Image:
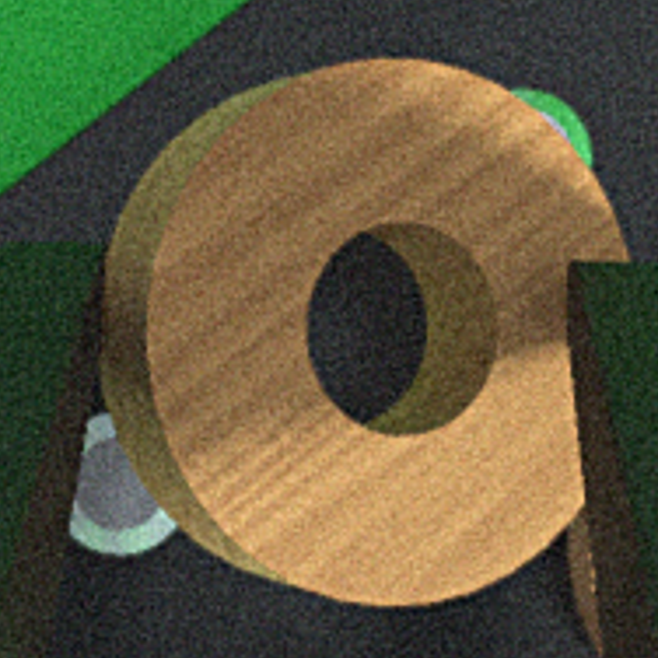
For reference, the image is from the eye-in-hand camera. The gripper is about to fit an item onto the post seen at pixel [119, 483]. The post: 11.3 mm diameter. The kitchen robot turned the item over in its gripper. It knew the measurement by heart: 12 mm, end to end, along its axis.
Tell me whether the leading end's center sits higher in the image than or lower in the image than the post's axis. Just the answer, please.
higher

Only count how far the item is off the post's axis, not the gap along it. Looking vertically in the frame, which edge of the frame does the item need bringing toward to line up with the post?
The bottom edge

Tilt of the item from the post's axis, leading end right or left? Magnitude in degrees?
20° left

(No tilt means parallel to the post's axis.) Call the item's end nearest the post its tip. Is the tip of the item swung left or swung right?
It's swung left.

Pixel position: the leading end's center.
[338, 327]

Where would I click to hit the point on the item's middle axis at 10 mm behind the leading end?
[394, 328]

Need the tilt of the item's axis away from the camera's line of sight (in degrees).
24

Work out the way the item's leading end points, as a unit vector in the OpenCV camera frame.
[-0.39, 0.10, 0.92]

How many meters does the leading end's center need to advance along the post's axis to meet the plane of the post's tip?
Hard to tell from nearly end-on: roughly 0.003 to 0.021 m. A look from the side would help.

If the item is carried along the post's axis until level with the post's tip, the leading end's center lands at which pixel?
[329, 331]

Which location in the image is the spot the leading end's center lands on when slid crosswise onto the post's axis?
[114, 488]
